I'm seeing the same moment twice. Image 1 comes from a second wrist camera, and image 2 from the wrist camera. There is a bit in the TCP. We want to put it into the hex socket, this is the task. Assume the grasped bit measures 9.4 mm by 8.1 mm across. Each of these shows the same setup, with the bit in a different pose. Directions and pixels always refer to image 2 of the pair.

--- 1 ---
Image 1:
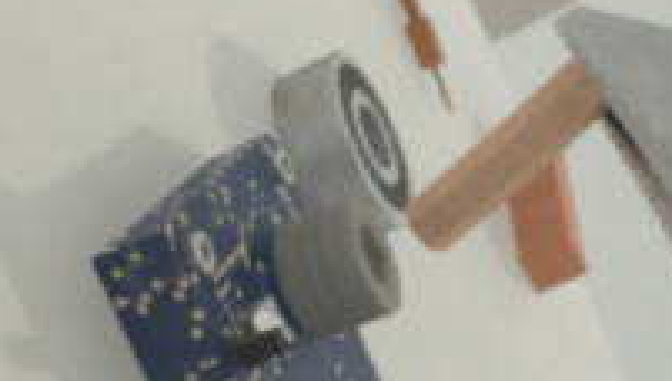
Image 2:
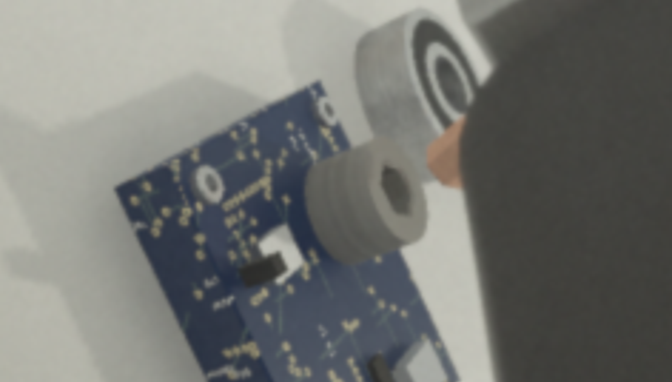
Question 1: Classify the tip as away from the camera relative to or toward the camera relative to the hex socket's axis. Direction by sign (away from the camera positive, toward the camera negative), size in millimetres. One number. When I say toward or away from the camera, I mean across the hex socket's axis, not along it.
4.3
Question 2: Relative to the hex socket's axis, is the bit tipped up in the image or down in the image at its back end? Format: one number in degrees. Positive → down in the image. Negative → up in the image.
-17
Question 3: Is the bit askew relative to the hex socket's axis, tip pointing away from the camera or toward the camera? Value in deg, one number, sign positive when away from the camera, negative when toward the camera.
4

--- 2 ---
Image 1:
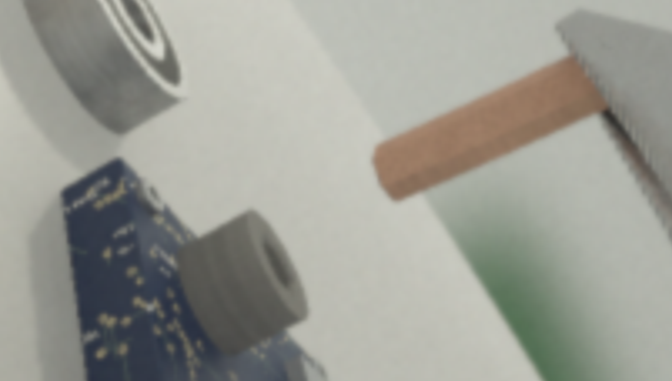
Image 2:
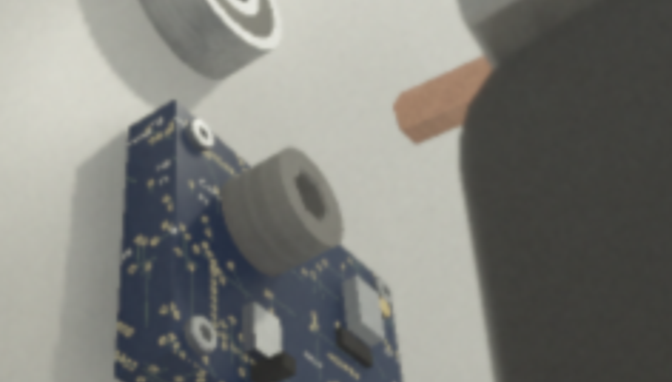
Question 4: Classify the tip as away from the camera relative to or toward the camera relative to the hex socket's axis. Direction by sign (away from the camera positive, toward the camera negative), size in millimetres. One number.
3.7
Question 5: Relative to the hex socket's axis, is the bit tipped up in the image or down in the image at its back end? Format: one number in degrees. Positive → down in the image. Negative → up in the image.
6
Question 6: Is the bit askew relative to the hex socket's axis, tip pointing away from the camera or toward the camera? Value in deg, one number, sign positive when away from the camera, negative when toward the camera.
8

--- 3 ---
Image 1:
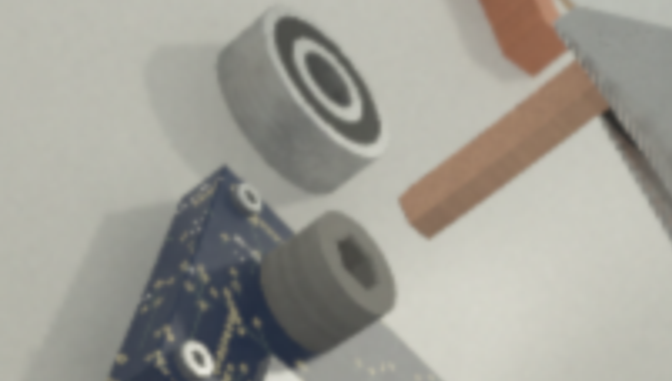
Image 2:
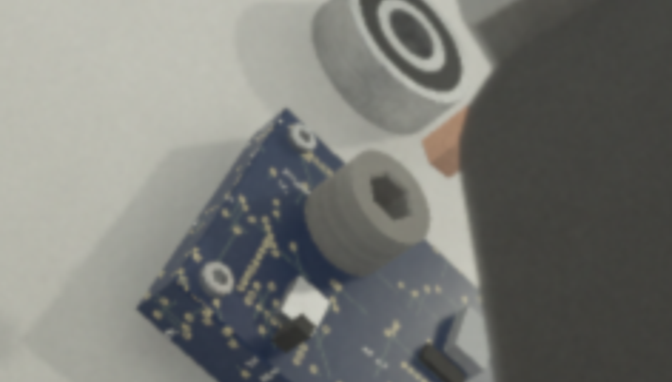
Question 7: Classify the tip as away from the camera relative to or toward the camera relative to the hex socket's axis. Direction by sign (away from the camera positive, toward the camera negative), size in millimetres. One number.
1.4
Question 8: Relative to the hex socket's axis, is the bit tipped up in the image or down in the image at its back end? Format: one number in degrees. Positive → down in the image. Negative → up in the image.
0
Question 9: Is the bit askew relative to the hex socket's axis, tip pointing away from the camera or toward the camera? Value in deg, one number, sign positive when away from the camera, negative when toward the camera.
0

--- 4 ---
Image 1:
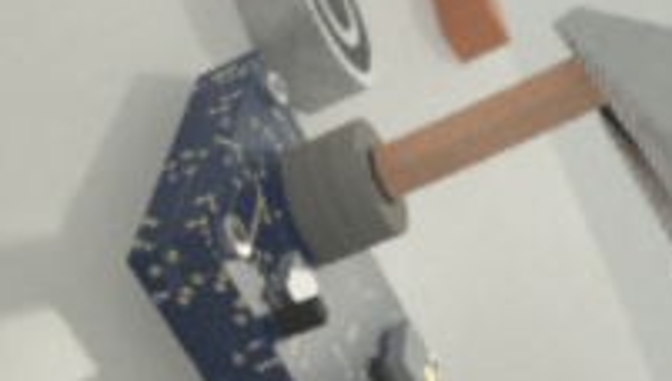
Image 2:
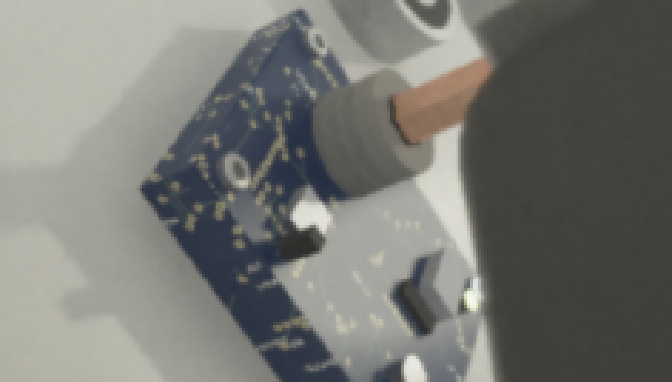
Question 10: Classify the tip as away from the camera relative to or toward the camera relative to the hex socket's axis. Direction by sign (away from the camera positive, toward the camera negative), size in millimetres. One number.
0.0
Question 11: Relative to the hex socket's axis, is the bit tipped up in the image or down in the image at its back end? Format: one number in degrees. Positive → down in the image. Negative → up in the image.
0
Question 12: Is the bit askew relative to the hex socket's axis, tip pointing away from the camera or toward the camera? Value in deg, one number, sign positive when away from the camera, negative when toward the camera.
0

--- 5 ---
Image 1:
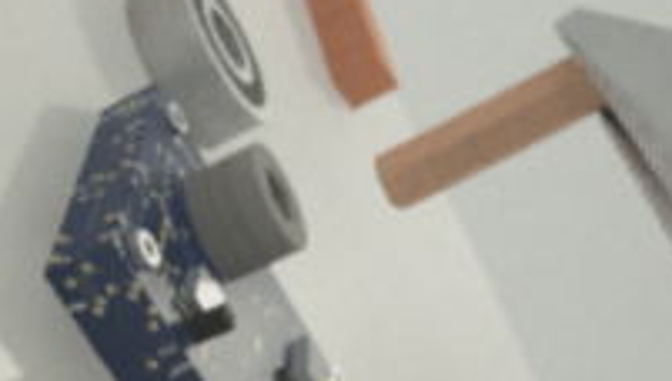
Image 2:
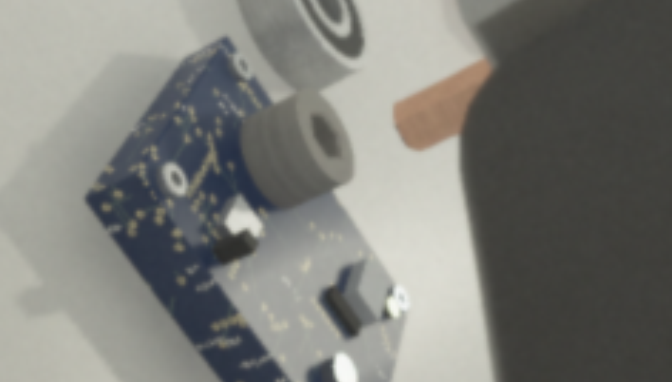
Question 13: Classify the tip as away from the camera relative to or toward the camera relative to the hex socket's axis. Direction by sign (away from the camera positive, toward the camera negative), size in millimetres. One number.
-11.3
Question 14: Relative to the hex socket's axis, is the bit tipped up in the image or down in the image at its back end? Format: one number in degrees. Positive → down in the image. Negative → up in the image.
0
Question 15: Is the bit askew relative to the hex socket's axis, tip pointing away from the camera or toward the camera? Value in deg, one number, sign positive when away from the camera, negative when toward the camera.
0
